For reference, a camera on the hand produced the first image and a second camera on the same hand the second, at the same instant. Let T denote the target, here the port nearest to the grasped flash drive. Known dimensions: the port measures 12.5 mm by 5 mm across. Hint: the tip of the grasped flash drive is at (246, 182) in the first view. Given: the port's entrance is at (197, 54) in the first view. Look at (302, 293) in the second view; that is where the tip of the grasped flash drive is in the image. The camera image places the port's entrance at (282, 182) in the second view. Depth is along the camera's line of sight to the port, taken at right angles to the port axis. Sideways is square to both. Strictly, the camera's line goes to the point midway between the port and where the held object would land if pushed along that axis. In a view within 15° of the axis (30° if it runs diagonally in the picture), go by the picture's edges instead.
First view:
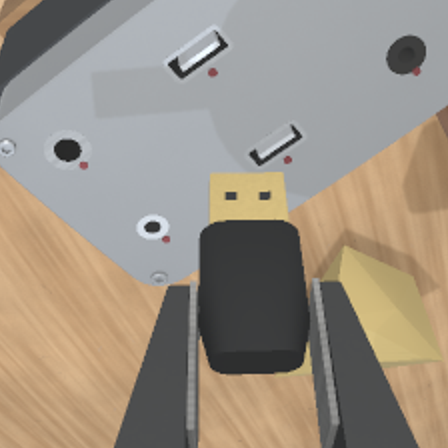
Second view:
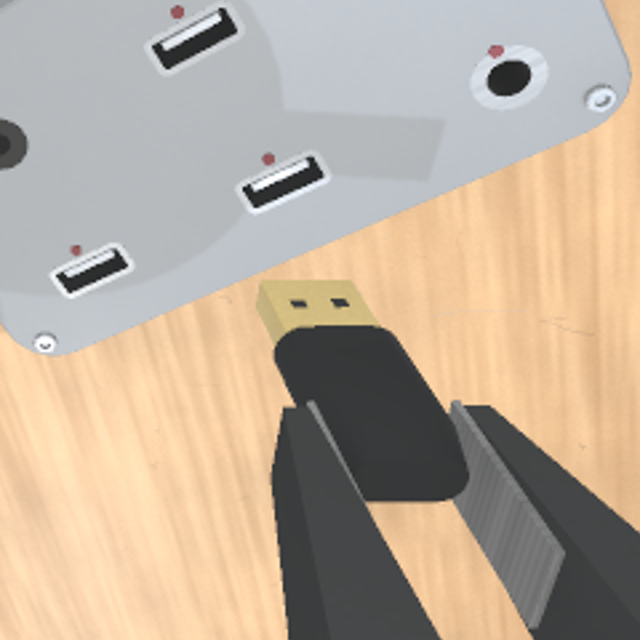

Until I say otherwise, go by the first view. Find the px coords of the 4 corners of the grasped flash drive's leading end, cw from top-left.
(209, 172), (283, 171), (282, 191), (210, 192)
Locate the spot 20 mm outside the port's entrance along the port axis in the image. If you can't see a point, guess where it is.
(210, 103)
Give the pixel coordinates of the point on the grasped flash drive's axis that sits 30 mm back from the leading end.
(254, 333)
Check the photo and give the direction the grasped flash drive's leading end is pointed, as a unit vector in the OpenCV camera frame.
[-0.02, -0.56, 0.83]
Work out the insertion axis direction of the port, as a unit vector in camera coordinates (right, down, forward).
[-0.16, -0.49, 0.86]
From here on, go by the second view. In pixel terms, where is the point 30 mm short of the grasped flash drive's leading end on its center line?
(391, 450)
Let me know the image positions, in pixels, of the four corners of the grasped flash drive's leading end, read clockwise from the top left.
(259, 279), (350, 278), (345, 307), (255, 308)
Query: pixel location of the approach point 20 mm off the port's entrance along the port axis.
(302, 253)
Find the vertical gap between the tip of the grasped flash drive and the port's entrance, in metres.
0.0370 m
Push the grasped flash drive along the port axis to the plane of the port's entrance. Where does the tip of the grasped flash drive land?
(266, 152)
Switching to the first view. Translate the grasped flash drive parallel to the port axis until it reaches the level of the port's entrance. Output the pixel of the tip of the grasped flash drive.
(214, 76)
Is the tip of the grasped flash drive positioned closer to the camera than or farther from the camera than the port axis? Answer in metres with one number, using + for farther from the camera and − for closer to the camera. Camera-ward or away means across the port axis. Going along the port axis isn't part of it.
0.0060
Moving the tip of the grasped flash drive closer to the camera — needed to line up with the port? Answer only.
Yes
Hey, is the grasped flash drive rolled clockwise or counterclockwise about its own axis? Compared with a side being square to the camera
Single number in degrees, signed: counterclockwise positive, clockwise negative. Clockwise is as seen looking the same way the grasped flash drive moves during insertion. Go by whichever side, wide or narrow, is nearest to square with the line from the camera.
-3
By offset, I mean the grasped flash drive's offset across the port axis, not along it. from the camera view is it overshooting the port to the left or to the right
to the right
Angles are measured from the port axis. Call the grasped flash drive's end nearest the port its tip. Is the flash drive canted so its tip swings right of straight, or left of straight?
Right
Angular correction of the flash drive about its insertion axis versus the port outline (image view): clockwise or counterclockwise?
counterclockwise
